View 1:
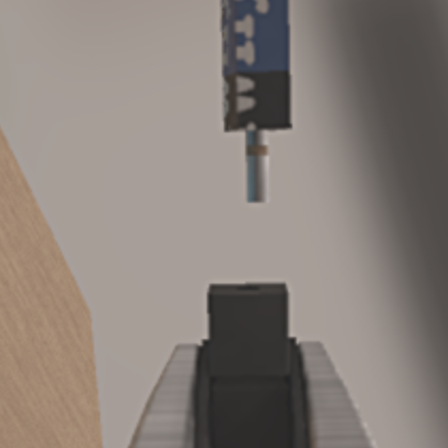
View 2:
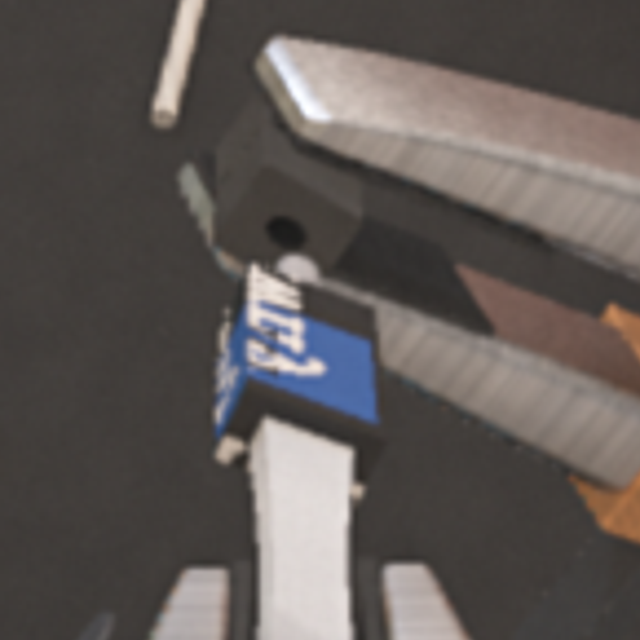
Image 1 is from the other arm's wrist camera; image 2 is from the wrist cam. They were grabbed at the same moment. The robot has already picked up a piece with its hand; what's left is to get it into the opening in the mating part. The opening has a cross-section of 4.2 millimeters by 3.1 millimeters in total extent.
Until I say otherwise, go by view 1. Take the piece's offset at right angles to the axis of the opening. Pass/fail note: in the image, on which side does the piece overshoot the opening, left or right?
Right

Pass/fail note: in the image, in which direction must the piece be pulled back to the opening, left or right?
Left
